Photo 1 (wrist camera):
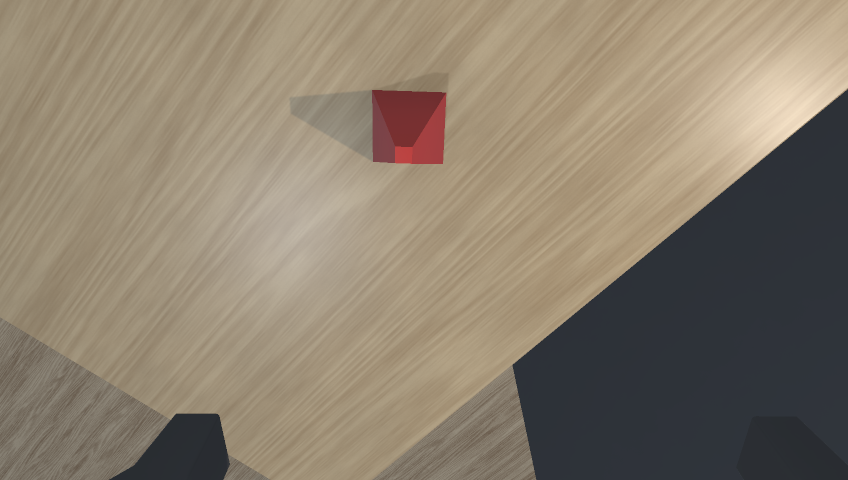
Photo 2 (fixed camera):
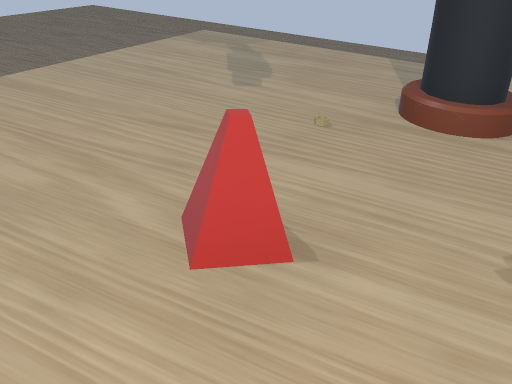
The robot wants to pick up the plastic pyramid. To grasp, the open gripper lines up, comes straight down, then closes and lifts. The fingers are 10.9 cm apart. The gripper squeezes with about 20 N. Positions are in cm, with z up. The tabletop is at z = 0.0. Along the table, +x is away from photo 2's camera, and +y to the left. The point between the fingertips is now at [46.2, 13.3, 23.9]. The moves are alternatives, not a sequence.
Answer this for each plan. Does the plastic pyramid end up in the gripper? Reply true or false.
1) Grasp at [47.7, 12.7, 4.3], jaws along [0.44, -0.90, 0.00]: true
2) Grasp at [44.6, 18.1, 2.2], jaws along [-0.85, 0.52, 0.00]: false
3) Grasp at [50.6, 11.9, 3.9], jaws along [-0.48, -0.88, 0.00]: false
